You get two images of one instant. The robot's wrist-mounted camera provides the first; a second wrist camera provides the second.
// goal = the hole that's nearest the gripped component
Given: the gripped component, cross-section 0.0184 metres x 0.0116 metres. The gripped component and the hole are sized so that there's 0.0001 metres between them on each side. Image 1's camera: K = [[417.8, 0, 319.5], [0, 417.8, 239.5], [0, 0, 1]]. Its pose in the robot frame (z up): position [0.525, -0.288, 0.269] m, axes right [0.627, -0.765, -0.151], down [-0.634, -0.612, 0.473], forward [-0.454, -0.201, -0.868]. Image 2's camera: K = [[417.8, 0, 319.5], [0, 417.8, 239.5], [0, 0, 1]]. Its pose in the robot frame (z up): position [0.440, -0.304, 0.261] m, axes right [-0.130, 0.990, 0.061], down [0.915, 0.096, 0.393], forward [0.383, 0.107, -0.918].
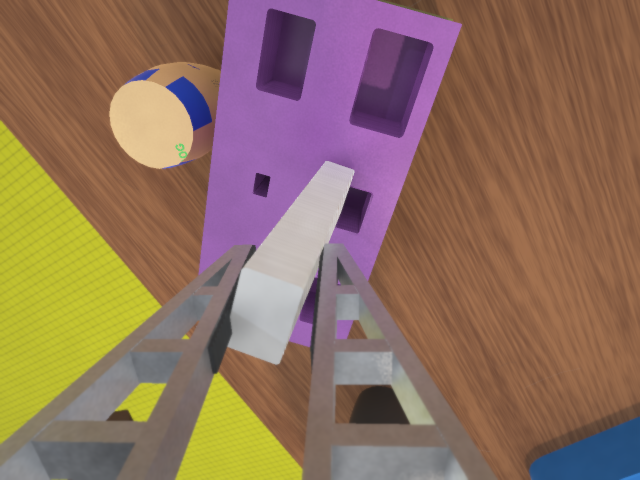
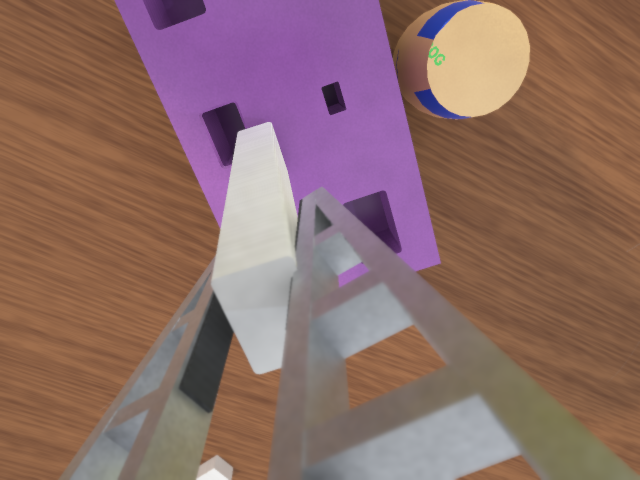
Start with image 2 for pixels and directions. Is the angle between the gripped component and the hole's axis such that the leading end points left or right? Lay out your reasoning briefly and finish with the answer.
Leading end at [263, 153]
50 mm back along its center line: [266, 213]
If it were straight, that would be at [248, 199]
The difference has a component of 16.7 px right
At about 4.53 px/mm, that's 16.7 / 4.53 = 3.7 mm
Its rear end leans asin(3.7 / 50) = 4° that way, so its leading end points left
Answer: Left

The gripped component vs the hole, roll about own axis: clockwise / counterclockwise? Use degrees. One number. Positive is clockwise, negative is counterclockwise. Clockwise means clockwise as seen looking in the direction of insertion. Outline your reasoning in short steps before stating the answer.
Across its leading end, its midline runs from [246, 158] to [280, 148]
Matched to the hole, that would run from [246, 159] to [279, 147]
So it's rolled about 2° clockwise
Answer: 2

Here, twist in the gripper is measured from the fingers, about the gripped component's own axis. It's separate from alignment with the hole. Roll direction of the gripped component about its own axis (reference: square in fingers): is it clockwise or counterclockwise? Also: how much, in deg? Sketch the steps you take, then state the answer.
Across its leading end, its midline runs from [246, 158] to [280, 148]
Square in the fingers, that would run from [249, 163] to [277, 143]
So it's rolled about 19° clockwise
Answer: Clockwise, 19°

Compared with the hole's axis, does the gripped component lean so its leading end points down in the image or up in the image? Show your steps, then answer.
Leading end at [263, 153]
50 mm back along its center line: [266, 213]
If it were straight, that would be at [248, 199]
The difference has a component of 14.5 px down in the image
At about 4.29 px/mm, that's 14.5 / 4.29 = 3.4 mm
Its rear end leans asin(3.4 / 50) = 4° that way, so its leading end points up in the image
Answer: Up

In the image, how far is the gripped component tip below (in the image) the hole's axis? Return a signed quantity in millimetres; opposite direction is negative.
5.3

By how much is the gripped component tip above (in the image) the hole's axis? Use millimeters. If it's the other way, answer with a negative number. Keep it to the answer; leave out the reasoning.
-5.3

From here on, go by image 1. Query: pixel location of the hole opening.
[350, 210]

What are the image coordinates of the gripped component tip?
[332, 188]

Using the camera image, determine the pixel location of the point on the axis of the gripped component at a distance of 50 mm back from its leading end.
[305, 238]

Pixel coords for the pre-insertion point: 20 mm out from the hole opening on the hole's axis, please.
[345, 234]

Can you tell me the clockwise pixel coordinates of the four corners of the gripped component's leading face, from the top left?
[325, 160], [355, 170], [340, 214], [311, 204]

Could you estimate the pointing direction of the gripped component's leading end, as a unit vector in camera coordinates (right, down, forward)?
[0.18, -0.38, 0.91]

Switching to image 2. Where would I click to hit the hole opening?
[228, 135]

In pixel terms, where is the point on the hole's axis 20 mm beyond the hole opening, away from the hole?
[219, 147]

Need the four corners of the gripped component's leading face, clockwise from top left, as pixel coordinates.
[236, 131], [271, 121], [288, 173], [256, 183]

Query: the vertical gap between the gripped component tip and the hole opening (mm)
3.4 mm

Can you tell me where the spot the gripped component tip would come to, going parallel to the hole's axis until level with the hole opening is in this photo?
[263, 151]

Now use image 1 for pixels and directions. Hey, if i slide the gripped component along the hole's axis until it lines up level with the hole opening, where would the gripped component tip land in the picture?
[334, 184]

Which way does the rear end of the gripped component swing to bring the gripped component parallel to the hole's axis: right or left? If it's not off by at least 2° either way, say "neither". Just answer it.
Right

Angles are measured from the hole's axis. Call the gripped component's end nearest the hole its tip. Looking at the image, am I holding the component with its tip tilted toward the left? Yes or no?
No
